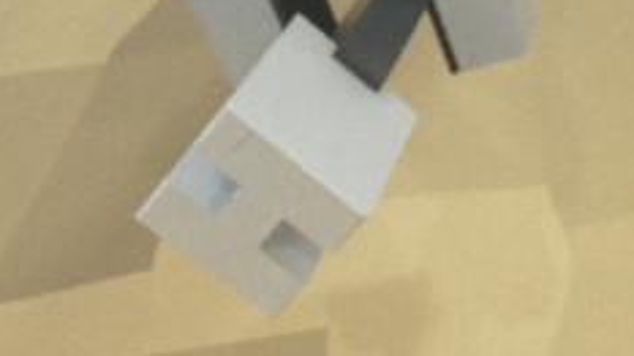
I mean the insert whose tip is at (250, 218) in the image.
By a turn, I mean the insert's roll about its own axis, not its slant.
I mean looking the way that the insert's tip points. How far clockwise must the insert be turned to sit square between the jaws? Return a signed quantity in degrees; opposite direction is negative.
-31

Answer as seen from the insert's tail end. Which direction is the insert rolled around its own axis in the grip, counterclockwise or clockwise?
Clockwise

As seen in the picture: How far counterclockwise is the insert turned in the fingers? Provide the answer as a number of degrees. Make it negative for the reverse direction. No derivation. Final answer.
+31
